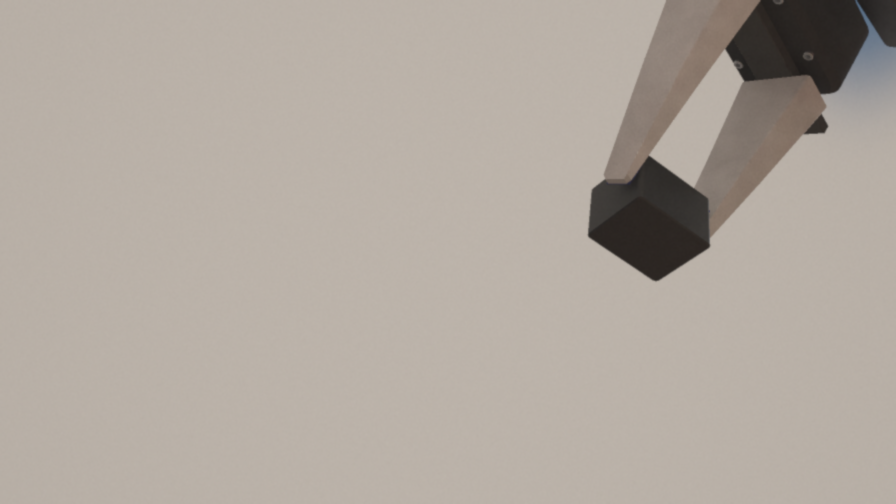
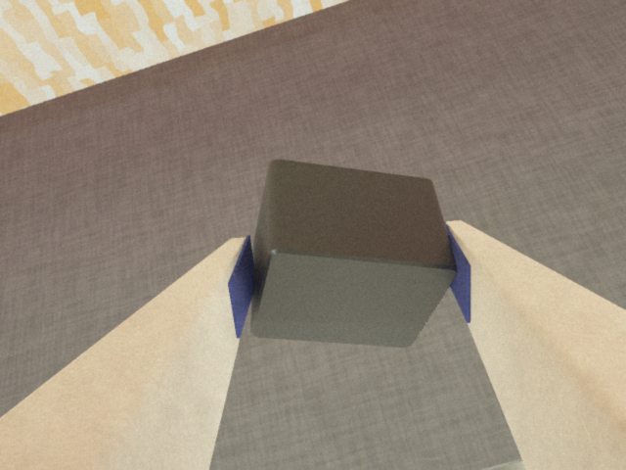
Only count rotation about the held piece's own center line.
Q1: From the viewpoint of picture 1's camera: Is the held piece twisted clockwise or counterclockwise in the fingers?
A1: Counterclockwise
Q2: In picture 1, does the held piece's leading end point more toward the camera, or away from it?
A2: Toward
